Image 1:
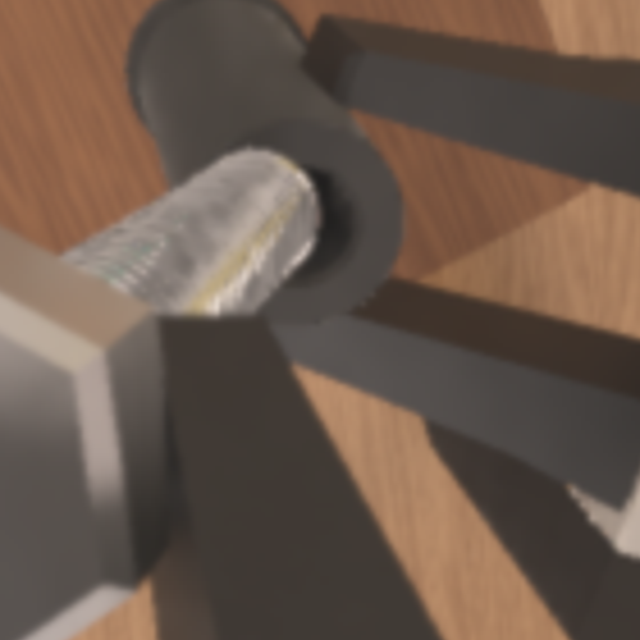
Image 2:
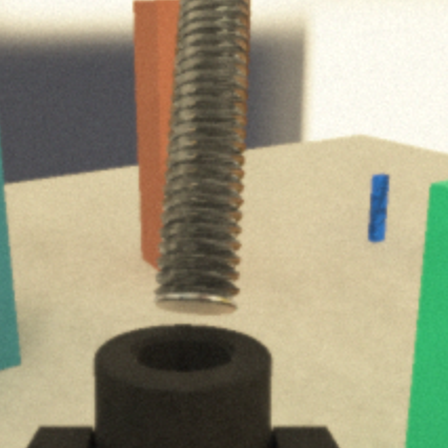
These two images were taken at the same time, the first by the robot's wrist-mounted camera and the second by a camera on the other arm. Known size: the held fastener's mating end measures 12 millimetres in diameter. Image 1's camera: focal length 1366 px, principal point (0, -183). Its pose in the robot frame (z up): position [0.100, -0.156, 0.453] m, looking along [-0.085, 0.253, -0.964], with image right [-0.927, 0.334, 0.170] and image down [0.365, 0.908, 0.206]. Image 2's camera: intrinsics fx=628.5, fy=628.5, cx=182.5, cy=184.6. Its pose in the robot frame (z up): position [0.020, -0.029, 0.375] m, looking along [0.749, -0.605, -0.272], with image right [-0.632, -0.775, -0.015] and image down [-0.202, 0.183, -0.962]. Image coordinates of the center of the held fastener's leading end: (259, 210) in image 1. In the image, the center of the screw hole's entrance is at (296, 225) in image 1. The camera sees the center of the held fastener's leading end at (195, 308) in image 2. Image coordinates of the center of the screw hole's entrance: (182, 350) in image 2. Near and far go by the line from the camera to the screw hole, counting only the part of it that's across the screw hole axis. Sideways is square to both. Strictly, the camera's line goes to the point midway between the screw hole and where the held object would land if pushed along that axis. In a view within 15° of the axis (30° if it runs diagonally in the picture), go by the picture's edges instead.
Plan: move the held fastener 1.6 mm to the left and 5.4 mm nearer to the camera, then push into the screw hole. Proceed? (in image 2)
No. Tilt the held fastener's tail end 4° to the left and 26° nearer to the camera, pivoting on its leading end. Then make that move, and push it straight in.
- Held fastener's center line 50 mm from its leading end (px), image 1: (93, 346)
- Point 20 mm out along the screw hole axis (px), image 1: (346, 324)
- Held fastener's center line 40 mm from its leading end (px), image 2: (211, 54)
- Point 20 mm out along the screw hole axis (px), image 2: (182, 194)
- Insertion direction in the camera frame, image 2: [0.00, 1.00, 0.09]
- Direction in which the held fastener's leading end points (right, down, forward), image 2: [-0.07, 0.93, -0.35]
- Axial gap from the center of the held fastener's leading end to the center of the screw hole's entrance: 4.0 mm
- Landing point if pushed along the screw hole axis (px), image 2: (195, 336)
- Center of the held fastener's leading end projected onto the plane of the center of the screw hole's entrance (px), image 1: (252, 193)
